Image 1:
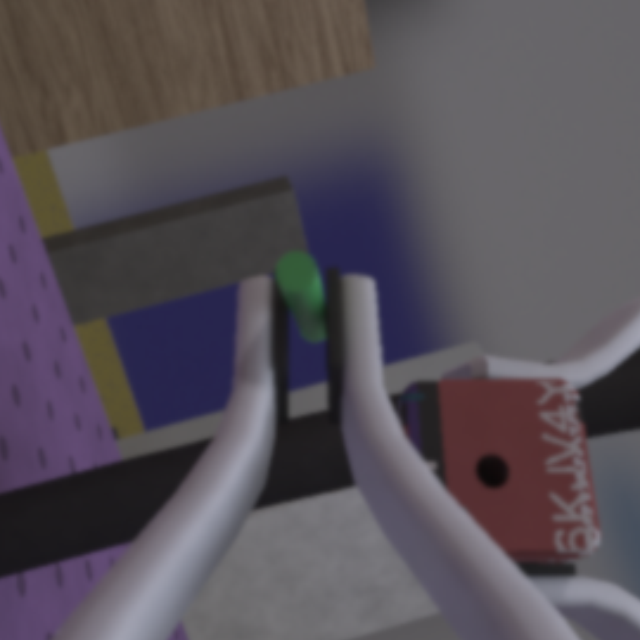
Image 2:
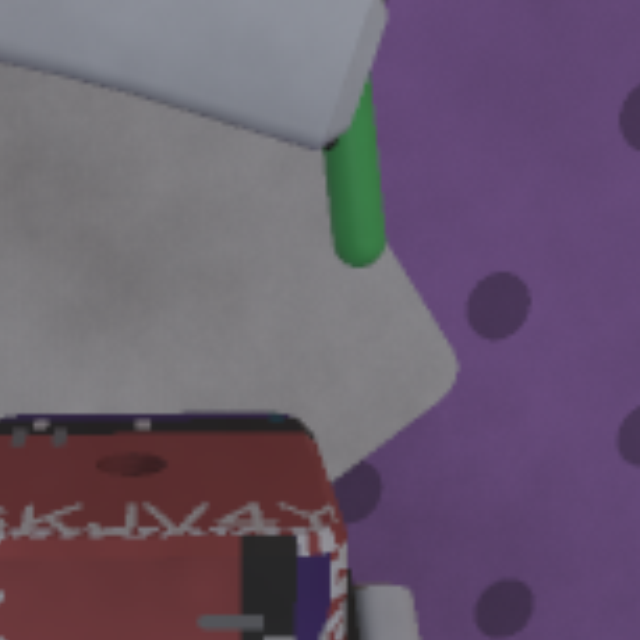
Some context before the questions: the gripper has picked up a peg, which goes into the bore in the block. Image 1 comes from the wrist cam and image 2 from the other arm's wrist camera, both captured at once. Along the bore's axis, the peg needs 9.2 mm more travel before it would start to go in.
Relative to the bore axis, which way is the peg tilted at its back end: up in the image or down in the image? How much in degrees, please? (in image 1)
down, 7 degrees

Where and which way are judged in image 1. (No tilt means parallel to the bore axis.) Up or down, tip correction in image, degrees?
Down 7°

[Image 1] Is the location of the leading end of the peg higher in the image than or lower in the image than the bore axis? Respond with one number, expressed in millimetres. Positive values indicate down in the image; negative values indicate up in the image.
-20.7

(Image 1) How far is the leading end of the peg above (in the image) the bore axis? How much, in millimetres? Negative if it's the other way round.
20.7
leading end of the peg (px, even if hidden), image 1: (315, 329)
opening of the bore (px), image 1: (492, 471)
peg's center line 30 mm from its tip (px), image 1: (302, 289)
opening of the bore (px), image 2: (131, 464)
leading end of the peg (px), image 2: (361, 266)
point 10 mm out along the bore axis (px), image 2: (130, 336)
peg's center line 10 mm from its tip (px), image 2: (350, 156)
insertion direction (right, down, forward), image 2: [0.01, 0.95, 0.30]
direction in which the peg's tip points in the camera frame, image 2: [0.14, 0.95, 0.28]
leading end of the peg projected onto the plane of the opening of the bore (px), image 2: (358, 364)
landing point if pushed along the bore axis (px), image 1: (317, 345)
